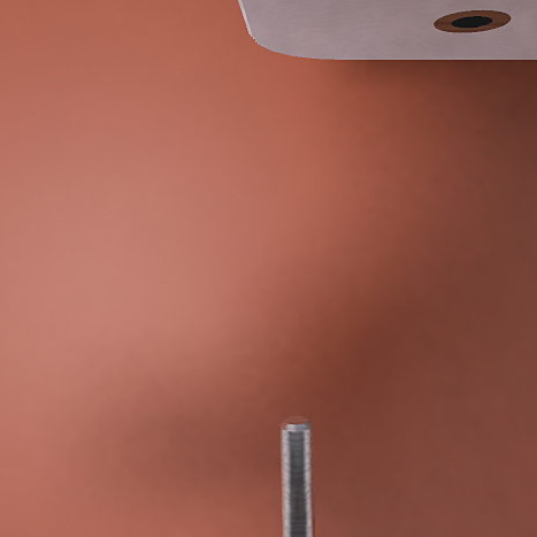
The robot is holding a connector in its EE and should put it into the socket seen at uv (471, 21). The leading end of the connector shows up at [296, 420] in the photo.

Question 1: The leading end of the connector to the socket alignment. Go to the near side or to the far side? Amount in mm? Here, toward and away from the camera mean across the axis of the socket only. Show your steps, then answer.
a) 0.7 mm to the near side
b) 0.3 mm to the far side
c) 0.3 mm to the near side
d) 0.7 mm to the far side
Tip at [296, 420], socket at [471, 21]
Gap along the axis ≈ 46.1 mm
Pushed straight in, it lands at [295, 30]
Its miss has a component of 1.7 px to the far side
Scale that way ≈ 2.56 px/mm
Offset = 1.7 / 2.56 = 0.7 mm
Answer: a

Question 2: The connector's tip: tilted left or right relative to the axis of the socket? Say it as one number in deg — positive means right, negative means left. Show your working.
Tip at [296, 420]
10 mm back along its center line: [297, 502]
If it were straight, that would be at [296, 502]
The difference has a component of 1.7 px right
At about 8.25 px/mm, that's 1.7 / 8.25 = 0.2 mm
Its rear end leans asin(0.2 / 10) = 1° that way, so its tip points left
Answer: -1
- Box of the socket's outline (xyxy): [451, 15, 492, 27]
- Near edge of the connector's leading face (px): [294, 424]
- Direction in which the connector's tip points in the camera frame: [-0.02, -1.00, -0.03]
